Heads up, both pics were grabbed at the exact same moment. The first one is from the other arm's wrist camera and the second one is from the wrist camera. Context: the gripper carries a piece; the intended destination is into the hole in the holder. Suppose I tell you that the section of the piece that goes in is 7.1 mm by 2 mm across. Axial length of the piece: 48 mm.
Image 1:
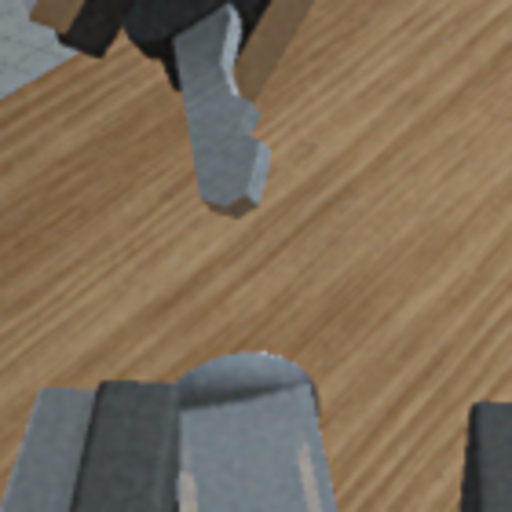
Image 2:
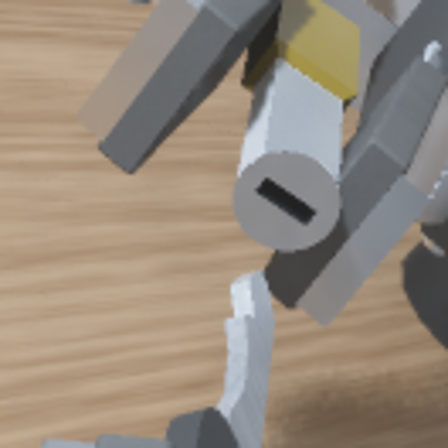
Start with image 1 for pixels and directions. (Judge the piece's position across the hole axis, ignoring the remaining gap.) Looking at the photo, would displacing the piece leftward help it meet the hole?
Yes
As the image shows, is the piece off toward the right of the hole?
Yes
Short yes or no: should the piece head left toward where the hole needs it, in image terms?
Yes
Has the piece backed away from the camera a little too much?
No
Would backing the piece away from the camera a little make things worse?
No
